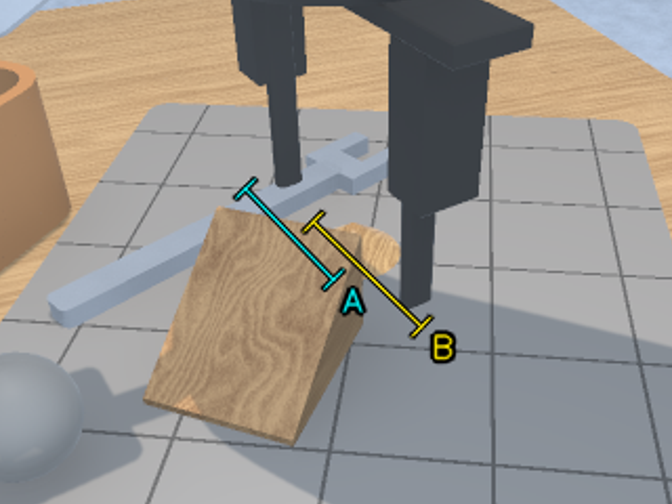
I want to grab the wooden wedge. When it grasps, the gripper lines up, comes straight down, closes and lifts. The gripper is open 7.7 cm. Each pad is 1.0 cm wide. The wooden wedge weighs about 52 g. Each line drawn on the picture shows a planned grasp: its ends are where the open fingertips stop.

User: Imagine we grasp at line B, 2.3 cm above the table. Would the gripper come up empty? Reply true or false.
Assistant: true
